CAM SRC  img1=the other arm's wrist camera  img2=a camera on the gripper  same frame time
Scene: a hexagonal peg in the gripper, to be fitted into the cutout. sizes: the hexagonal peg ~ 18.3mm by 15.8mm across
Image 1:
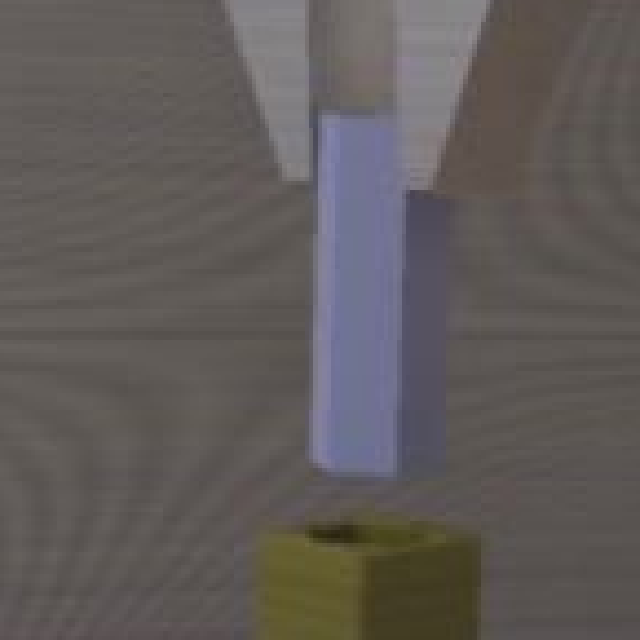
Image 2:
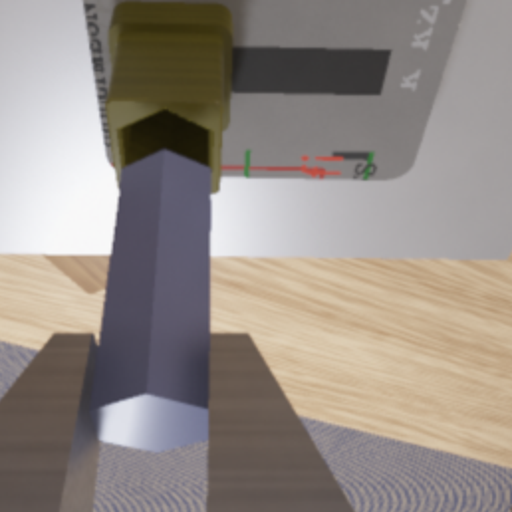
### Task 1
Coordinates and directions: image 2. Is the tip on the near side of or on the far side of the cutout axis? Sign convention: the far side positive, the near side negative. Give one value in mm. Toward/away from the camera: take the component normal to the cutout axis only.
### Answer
0

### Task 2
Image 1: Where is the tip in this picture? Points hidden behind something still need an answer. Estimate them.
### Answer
(376, 464)

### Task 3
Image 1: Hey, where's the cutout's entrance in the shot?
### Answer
(371, 532)

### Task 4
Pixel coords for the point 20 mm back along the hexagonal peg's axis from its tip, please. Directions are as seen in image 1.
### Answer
(381, 314)

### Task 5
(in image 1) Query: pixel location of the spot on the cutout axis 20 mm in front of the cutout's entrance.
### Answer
(376, 384)

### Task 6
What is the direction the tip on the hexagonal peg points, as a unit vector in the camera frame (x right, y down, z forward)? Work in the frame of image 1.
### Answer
[-0.03, 0.97, 0.24]

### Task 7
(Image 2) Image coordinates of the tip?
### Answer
(167, 186)

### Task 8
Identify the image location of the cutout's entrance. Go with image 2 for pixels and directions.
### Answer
(166, 151)

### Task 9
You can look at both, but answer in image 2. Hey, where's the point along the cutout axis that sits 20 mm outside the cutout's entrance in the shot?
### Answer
(159, 229)

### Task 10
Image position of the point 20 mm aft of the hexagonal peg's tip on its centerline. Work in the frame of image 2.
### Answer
(162, 275)

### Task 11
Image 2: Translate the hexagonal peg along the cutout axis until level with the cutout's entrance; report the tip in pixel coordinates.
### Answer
(170, 151)

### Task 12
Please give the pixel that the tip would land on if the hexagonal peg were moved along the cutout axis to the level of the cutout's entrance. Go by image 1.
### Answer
(374, 533)

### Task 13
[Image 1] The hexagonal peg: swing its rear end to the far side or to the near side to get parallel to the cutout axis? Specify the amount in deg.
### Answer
0.9° to the far side
